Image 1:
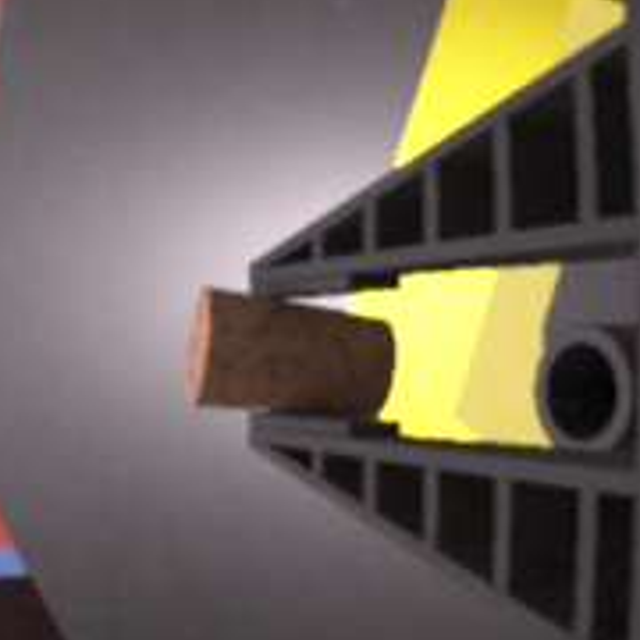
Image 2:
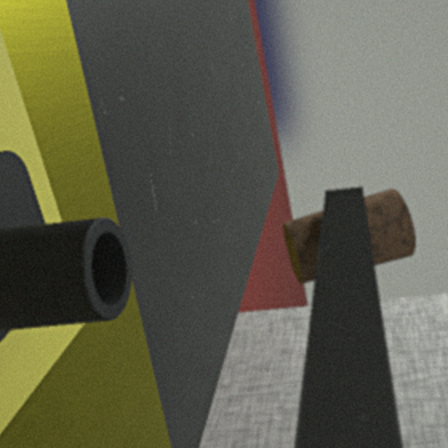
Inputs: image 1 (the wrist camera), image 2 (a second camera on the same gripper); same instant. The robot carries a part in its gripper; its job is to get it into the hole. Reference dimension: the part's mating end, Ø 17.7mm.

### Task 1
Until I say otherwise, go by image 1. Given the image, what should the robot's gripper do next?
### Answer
Swing the part's back end 7° toward the bottom of the picture and 18° nearer to the camera, pivoting on its tip. Shift the part 4.8 mm toward the bottom of the picture and 2.6 mm nearer to the camera. Then push it straight in.
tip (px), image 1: (380, 367)
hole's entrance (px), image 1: (580, 391)
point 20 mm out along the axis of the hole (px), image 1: (504, 394)
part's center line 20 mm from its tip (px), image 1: (260, 353)
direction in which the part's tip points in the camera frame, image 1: [0.98, 0.11, 0.17]
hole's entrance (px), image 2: (110, 268)
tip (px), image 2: (292, 253)
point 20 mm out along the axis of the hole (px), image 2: (188, 260)
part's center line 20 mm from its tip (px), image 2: (365, 232)
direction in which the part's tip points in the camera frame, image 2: [-0.94, 0.25, -0.23]
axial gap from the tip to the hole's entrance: 45.1 mm
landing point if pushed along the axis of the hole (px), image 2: (120, 270)
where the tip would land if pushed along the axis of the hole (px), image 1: (570, 366)
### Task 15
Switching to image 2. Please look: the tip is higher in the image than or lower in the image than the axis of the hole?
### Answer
lower
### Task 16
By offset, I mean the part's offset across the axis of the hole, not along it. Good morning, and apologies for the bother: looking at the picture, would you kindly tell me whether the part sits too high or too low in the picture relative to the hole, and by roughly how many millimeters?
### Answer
Too low, by 0.8 mm
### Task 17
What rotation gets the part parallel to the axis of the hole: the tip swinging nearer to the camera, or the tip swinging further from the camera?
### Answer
further
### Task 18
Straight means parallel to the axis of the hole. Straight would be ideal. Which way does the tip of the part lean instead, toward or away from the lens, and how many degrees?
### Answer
Toward the lens, 17°
